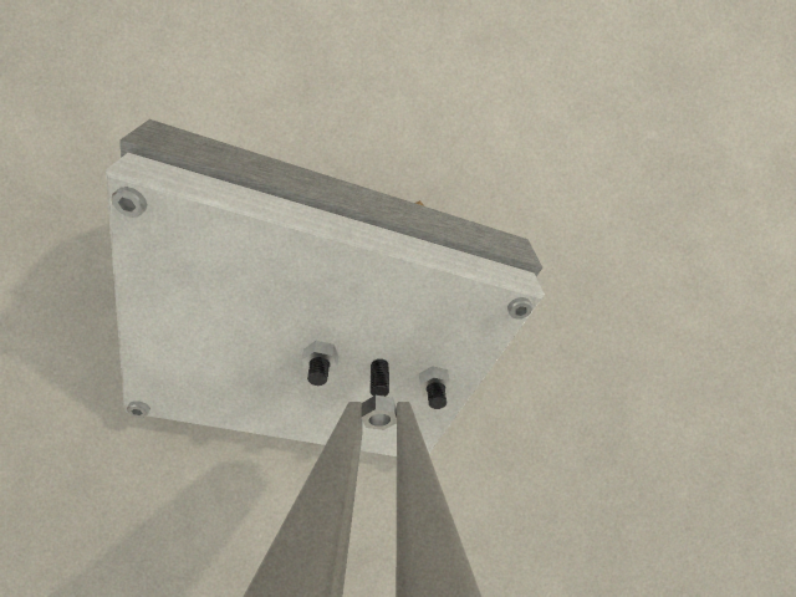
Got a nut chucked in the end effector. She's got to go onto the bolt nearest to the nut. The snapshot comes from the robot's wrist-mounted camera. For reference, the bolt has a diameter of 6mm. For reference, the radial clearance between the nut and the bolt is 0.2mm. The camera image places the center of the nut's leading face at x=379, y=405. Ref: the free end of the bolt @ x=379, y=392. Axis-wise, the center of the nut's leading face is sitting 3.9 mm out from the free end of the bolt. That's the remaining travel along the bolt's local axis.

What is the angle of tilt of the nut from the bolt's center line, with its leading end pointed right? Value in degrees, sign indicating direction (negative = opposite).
-2.1

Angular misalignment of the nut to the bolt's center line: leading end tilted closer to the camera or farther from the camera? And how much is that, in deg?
Closer, 2.1 deg

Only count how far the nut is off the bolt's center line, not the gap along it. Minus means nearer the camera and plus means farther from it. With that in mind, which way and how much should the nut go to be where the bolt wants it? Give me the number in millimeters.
-1 mm

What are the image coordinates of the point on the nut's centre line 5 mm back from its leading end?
x=379, y=419

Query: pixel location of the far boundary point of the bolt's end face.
x=379, y=398

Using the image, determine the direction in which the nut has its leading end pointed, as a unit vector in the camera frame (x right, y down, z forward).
[-0.07, -0.66, 0.75]

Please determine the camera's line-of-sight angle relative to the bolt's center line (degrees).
51.7 deg

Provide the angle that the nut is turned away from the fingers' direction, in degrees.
23.2 deg

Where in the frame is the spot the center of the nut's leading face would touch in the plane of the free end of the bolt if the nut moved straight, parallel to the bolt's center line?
x=379, y=394

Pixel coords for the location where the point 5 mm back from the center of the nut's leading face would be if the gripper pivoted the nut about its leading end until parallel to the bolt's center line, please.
x=379, y=419

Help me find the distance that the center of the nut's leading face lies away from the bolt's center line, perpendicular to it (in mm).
1 mm
